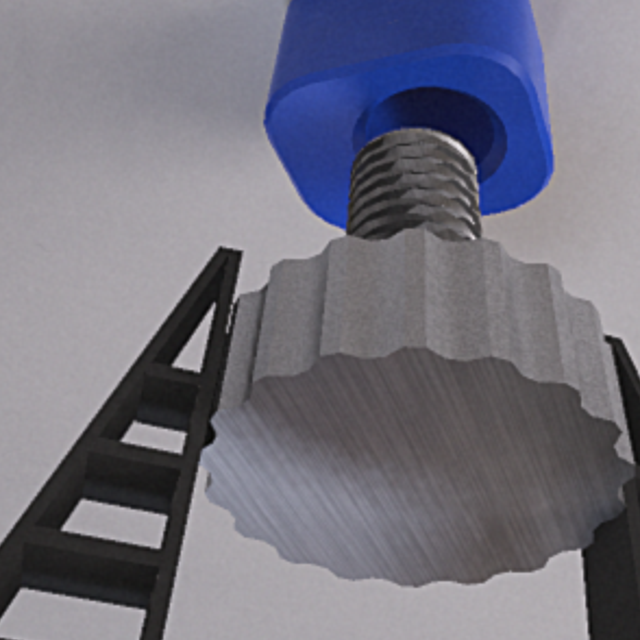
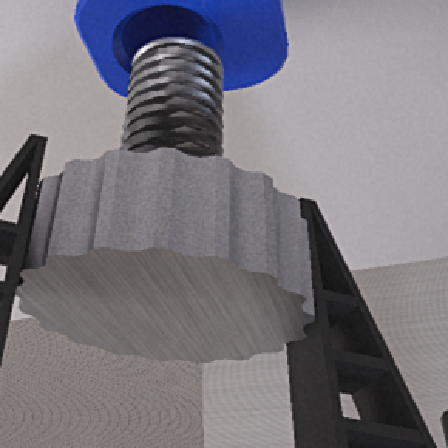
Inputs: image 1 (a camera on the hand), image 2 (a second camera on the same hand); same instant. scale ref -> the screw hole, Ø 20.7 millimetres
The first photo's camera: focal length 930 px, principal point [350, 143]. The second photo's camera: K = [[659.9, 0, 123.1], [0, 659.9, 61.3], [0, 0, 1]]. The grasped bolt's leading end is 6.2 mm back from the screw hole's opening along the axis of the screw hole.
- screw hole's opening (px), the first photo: [429, 144]
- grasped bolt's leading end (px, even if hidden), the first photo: [413, 173]
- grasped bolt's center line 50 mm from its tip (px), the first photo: [412, 463]
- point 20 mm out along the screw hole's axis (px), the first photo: [426, 241]
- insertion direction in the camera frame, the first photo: [0.08, -0.69, 0.71]
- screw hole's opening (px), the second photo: [167, 47]
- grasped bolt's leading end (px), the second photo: [177, 66]
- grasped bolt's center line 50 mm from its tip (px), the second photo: [160, 297]
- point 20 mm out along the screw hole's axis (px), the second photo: [164, 115]
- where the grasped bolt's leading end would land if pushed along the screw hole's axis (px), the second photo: [178, 46]
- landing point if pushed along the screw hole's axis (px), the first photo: [414, 145]
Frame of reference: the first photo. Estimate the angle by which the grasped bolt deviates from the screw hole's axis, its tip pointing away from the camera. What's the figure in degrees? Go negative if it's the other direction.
+5
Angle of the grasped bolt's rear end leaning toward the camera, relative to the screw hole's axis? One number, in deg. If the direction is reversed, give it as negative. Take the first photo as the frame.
+5
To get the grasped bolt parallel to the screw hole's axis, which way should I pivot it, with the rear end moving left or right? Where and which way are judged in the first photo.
left
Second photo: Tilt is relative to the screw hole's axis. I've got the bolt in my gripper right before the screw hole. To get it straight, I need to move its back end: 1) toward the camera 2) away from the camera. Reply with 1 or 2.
1
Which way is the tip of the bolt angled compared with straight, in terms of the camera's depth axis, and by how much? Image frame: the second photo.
Toward the camera, 5°
